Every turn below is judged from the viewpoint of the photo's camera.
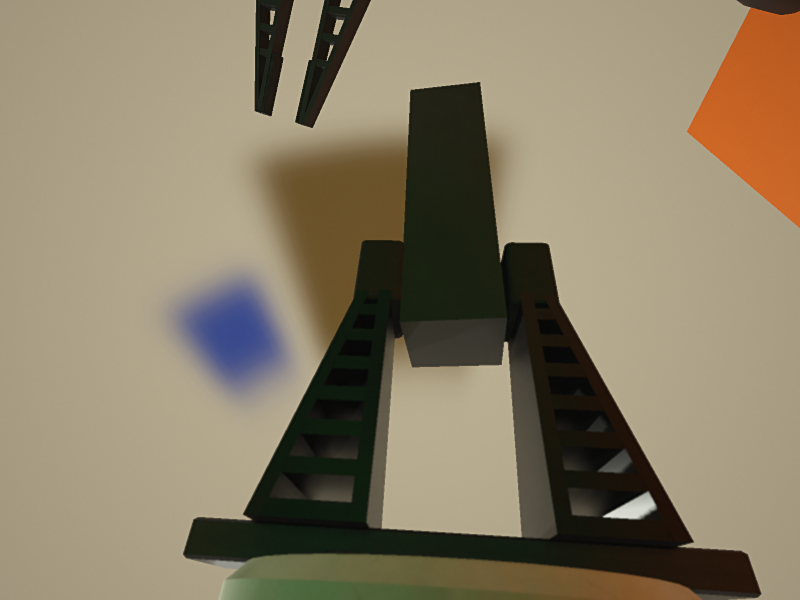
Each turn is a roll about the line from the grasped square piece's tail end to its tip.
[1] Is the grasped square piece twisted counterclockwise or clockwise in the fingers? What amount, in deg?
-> Counterclockwise, 5.5 degrees

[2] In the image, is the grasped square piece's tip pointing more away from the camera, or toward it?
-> Away

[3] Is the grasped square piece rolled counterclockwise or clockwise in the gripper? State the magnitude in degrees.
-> Counterclockwise, 5.5 degrees
